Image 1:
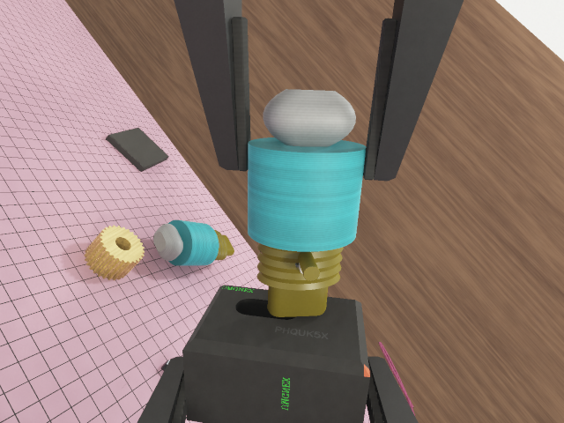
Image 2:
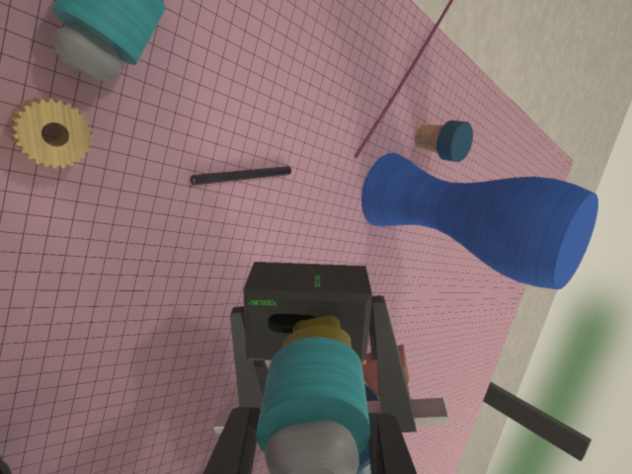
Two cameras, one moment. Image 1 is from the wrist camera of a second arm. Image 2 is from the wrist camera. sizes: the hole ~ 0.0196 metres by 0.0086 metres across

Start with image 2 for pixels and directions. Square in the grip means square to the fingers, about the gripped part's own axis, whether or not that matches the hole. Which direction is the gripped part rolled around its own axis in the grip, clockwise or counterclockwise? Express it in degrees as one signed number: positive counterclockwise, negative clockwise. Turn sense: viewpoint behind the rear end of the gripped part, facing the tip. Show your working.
Across its tip, its midline runs from [295, 329] to [338, 321]
Square in the fingers, that would run from [294, 324] to [338, 326]
So it's rolled about 15° counterclockwise
Answer: 15
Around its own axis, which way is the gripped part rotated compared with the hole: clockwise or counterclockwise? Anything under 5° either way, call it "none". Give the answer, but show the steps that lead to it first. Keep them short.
Across its tip, its midline runs from [295, 329] to [338, 321]
Matched to the hole, that would run from [294, 324] to [338, 326]
So it's rolled about 15° counterclockwise
Answer: Counterclockwise
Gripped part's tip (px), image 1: [296, 310]
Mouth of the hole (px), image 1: [267, 308]
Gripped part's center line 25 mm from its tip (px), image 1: [301, 233]
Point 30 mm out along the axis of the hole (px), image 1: [270, 215]
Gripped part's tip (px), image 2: [316, 325]
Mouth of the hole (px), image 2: [293, 323]
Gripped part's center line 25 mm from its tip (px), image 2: [315, 370]
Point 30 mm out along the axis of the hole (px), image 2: [285, 379]
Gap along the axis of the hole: 0.7 mm
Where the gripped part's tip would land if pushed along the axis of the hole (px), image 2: [316, 324]
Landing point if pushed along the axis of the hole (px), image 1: [296, 311]
